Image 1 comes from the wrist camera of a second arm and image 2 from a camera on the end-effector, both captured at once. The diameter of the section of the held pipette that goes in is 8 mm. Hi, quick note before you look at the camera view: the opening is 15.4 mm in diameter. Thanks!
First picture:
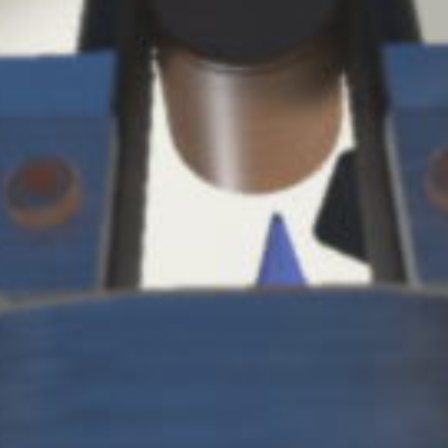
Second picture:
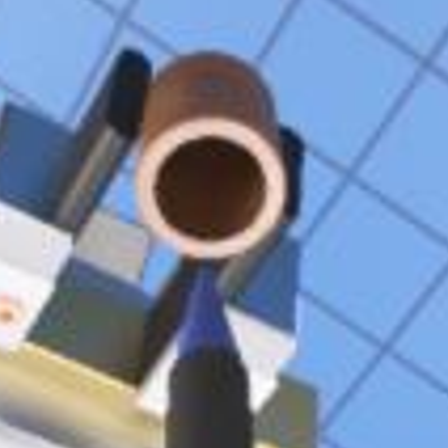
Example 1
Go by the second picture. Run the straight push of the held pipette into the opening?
Yes. It's lined up and straight, so slide it straight in.
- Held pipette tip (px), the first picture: [276, 217]
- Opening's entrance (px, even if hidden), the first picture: [254, 116]
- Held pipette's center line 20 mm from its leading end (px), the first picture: [280, 278]
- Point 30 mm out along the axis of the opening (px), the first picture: [263, 231]
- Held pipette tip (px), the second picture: [205, 274]
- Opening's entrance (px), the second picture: [210, 190]
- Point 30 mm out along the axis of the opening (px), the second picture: [214, 294]
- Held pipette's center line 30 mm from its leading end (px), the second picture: [209, 410]
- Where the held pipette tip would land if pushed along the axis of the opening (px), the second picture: [203, 174]
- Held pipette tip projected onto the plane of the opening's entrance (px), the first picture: [270, 104]
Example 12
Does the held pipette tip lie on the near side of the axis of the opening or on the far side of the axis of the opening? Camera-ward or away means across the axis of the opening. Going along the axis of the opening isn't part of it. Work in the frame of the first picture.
Far side
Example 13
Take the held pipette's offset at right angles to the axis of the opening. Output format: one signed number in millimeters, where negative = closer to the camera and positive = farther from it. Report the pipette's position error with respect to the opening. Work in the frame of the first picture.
1.4
